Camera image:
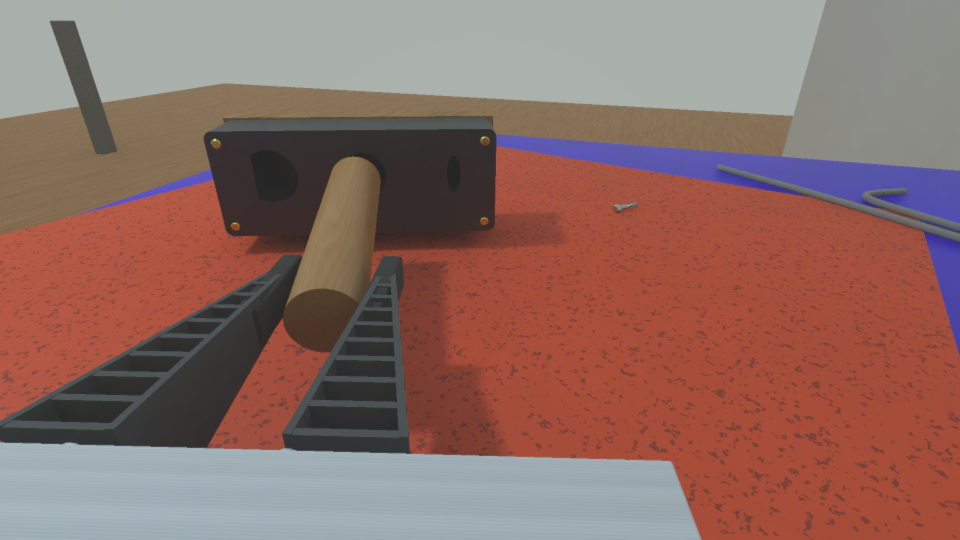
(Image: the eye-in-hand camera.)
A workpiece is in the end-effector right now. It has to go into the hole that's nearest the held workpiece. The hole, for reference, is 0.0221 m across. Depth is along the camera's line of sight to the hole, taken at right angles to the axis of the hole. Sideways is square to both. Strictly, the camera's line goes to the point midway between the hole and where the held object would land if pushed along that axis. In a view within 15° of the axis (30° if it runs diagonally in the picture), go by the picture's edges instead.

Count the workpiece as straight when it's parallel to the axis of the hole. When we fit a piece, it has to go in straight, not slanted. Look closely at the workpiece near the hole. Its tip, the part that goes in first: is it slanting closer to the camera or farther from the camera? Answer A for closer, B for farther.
A
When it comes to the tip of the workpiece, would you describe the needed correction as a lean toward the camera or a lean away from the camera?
Away
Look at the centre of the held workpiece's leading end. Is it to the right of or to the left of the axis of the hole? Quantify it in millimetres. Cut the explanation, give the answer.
left, 2 mm
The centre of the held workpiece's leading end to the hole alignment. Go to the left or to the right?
right
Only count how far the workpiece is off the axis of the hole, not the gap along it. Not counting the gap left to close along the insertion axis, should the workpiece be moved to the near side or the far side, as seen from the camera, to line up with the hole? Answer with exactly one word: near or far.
far
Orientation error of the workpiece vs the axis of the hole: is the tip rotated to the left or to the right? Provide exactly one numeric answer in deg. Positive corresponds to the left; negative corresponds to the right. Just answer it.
5
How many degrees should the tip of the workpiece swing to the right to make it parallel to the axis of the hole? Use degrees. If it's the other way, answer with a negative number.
5
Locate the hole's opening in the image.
(363, 175)
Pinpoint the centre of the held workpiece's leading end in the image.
(355, 180)
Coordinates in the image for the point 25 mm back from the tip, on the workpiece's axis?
(350, 202)
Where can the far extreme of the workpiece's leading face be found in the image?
(346, 199)
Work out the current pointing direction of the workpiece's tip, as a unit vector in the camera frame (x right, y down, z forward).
[-0.13, -0.52, 0.84]
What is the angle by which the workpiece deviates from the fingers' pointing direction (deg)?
10°
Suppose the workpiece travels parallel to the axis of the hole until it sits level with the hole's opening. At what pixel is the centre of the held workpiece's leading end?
(361, 169)
